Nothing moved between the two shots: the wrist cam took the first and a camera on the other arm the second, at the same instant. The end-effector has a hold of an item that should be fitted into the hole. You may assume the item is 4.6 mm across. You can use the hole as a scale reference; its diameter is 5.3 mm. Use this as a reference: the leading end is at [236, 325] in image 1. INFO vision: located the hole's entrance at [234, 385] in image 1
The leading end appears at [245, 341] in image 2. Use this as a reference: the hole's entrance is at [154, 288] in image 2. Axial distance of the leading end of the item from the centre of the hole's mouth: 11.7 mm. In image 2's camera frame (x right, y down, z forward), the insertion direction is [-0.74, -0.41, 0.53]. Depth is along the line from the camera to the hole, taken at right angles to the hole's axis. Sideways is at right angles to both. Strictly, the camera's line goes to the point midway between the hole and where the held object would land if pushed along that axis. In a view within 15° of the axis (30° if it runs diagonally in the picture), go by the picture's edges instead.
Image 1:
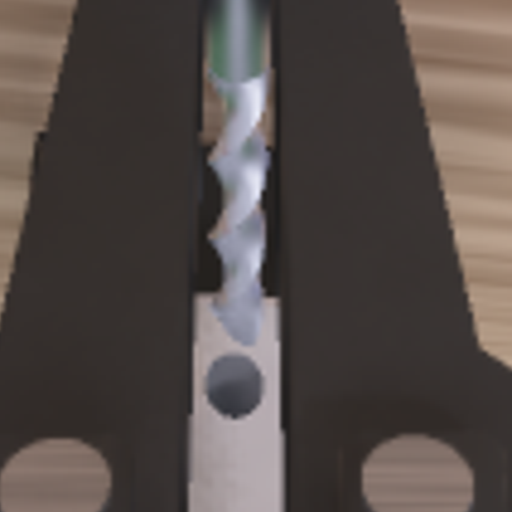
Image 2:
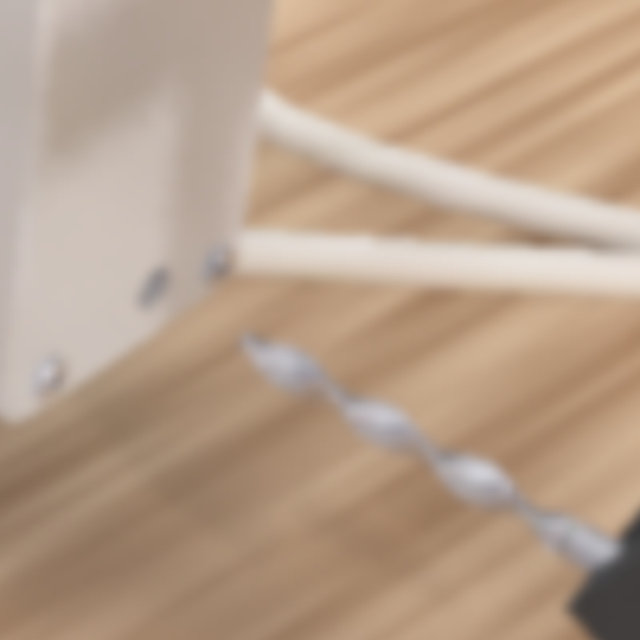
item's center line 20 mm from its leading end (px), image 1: [237, 200]
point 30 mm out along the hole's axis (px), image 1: [289, 259]
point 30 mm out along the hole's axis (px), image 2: [375, 424]
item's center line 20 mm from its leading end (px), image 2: [405, 438]
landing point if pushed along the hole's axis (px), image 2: [162, 290]
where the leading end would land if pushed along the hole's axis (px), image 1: [218, 370]
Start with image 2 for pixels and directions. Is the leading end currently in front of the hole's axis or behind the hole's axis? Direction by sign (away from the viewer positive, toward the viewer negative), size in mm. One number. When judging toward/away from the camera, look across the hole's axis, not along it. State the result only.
+1.9
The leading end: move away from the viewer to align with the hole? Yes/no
no
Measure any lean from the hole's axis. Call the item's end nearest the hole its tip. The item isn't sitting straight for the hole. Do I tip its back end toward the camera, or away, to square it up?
Toward
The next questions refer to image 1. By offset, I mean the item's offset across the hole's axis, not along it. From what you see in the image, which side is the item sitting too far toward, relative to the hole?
The left
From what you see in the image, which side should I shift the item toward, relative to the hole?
The right
